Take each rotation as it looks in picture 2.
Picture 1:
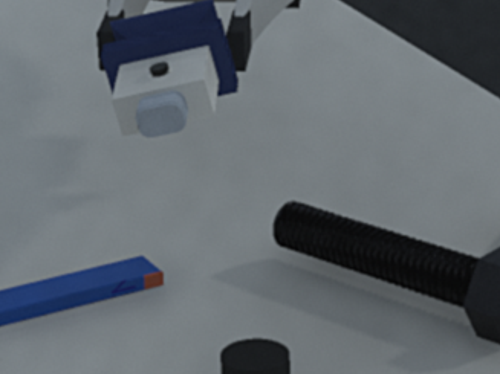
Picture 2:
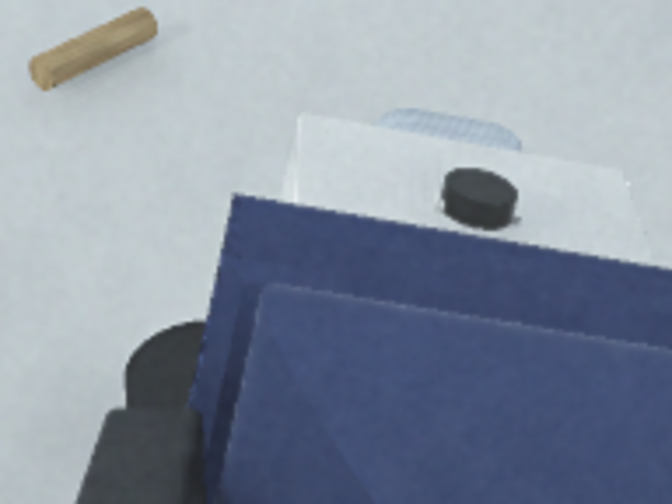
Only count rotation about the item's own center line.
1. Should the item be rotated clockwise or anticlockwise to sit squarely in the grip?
Anticlockwise
